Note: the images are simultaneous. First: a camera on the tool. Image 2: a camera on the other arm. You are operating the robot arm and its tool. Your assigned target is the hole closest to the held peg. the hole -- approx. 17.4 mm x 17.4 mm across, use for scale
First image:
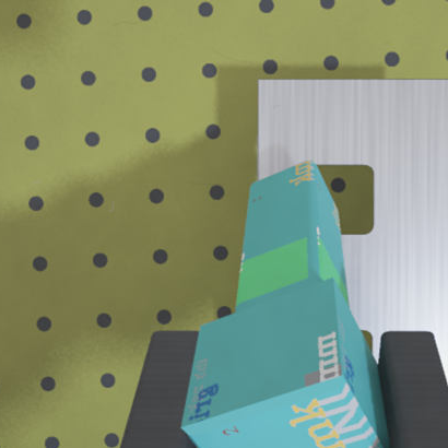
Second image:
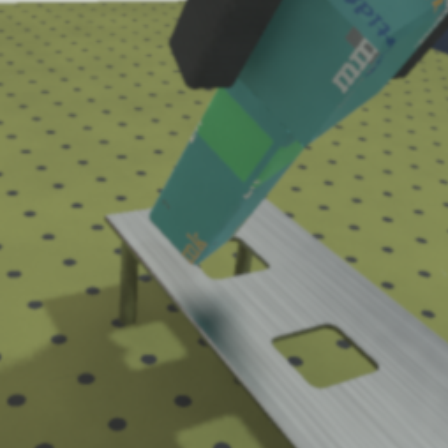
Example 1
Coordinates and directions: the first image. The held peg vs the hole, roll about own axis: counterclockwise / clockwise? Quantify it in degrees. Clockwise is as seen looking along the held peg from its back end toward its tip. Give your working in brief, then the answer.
Across its tip, its midline runs from (263, 213) to (327, 187)
Matched to the hole, that would run from (259, 200) to (329, 200)
So it's rolled about 24° counterclockwise
So: Counterclockwise, 24 deg
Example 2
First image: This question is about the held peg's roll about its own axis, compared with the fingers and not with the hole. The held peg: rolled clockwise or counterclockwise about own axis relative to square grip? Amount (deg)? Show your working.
Across its tip, its midline runs from (263, 213) to (327, 187)
Square in the fingers, that would run from (259, 200) to (329, 200)
So it's rolled about 24° counterclockwise
So: Counterclockwise, 24 deg
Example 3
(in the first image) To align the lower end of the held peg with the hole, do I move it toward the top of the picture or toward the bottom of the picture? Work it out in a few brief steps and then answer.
Tip at (294, 200), hole at (338, 199)
Gap along the axis ≈ 11.6 mm
Pushed straight in, it lands at (295, 204)
Its miss has a component of 4.9 px toward the bottom of the picture
Scale that way ≈ 4.04 px/mm
Offset = 4.9 / 4.04 = 1.2 mm
So: Up
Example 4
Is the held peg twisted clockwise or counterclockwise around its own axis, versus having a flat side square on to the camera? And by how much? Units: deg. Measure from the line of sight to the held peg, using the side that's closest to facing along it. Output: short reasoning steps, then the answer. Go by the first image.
Across its tip, its midline runs from (263, 213) to (327, 187)
Square to the camera, that would run from (259, 200) to (329, 200)
So it's rolled about 24° counterclockwise
So: Counterclockwise, 24 deg
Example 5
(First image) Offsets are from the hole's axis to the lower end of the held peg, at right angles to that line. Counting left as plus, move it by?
-10.9 mm
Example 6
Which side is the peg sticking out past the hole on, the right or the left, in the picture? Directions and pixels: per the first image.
left
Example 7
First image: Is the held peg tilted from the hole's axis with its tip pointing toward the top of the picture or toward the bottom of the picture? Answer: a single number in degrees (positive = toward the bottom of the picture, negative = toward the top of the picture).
-33
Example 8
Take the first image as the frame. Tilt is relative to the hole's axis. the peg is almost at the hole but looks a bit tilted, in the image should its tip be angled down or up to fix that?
its tip should be angled down.
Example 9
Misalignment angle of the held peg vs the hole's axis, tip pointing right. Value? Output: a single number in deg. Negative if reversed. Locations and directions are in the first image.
0
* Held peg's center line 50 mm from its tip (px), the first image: (295, 346)
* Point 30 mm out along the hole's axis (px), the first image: (348, 186)
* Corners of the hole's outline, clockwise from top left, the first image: (303, 164), (374, 164), (373, 234), (303, 234)
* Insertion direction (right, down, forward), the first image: [0.01, -0.02, 1.00]
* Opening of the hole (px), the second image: (225, 256)
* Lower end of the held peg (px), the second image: (193, 224)
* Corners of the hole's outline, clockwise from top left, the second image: (178, 245), (237, 235), (273, 268), (212, 281)
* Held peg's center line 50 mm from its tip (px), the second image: (292, 76)
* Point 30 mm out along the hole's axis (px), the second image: (240, 141)
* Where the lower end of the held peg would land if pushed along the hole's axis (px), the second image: (189, 267)
